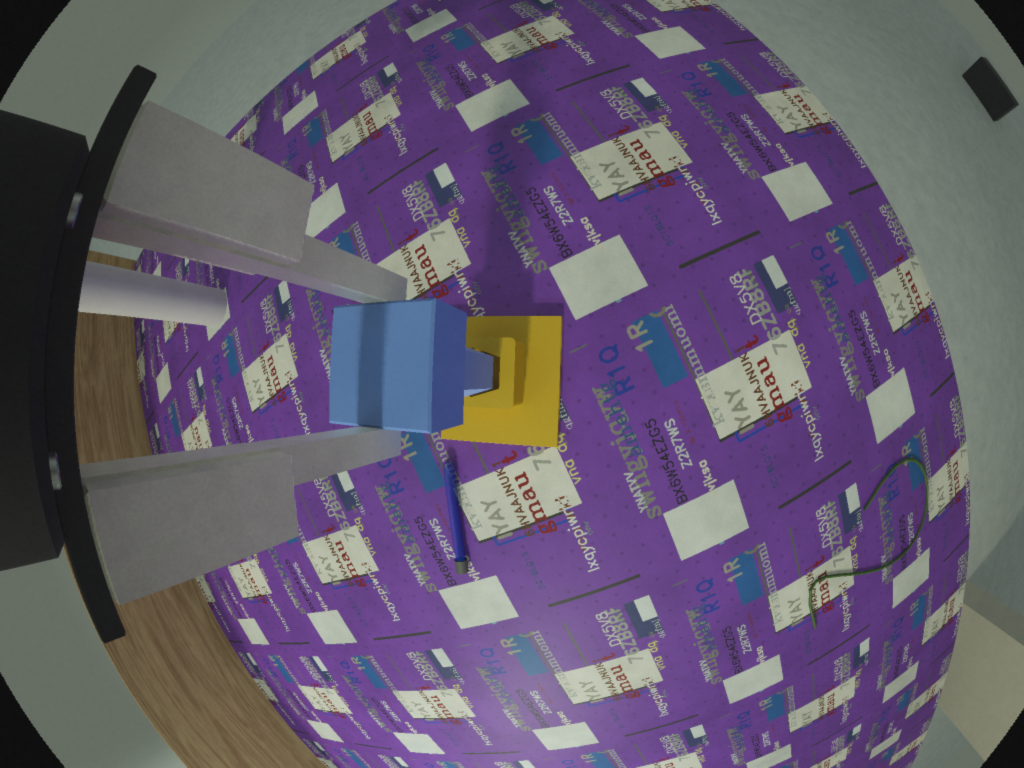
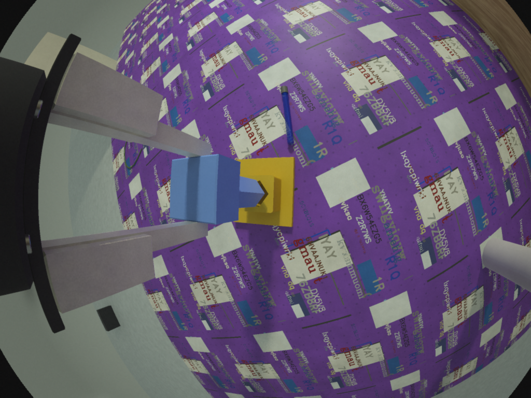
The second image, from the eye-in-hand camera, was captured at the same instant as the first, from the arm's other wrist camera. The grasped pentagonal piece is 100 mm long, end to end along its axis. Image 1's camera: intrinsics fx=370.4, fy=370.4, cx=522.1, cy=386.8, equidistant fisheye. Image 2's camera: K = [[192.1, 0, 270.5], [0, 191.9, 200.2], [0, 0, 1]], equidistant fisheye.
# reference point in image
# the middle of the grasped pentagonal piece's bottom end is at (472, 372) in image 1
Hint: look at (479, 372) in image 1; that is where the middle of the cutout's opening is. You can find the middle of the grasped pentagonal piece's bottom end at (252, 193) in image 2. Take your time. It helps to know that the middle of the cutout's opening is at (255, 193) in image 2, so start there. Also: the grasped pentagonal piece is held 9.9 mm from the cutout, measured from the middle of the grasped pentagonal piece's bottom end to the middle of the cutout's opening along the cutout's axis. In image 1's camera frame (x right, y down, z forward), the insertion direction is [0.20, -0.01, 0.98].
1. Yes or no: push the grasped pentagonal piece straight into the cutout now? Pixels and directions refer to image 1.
Yes. It's lined up and straight, so push it straight in.
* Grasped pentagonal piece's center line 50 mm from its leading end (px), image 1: (436, 369)
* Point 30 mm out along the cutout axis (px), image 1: (461, 370)
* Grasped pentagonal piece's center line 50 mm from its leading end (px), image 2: (228, 191)
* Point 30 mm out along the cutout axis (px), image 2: (243, 192)
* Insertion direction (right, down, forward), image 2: [0.34, -0.01, 0.94]
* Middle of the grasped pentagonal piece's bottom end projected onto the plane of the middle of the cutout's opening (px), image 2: (255, 193)
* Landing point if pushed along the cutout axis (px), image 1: (478, 372)
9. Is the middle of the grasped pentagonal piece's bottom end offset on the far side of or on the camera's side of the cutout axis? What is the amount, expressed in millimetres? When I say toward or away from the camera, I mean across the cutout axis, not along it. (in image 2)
Camera's side, 0.4 mm
